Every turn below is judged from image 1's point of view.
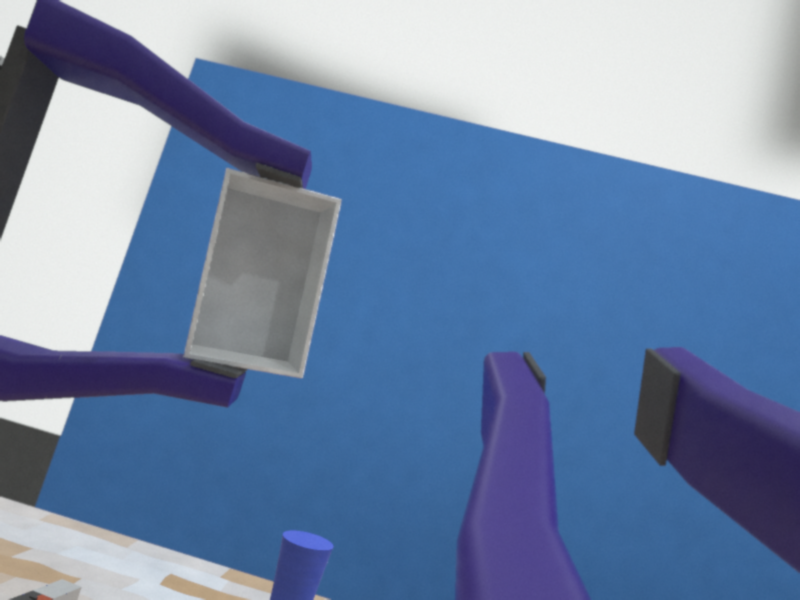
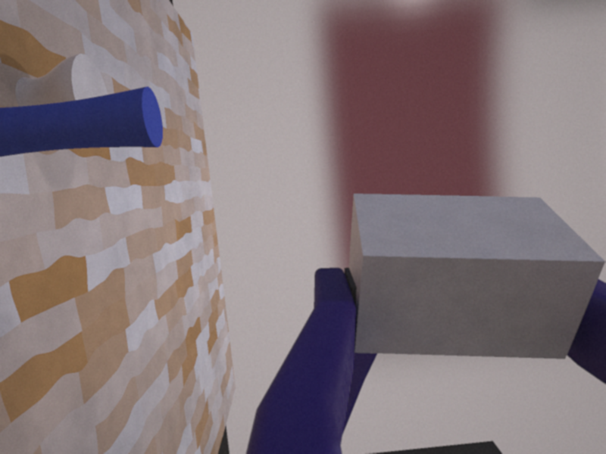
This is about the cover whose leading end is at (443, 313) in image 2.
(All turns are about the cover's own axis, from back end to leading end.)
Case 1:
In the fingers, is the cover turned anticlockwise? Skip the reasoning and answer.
Yes
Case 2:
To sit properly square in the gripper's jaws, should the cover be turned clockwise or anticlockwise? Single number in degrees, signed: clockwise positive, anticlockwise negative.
5
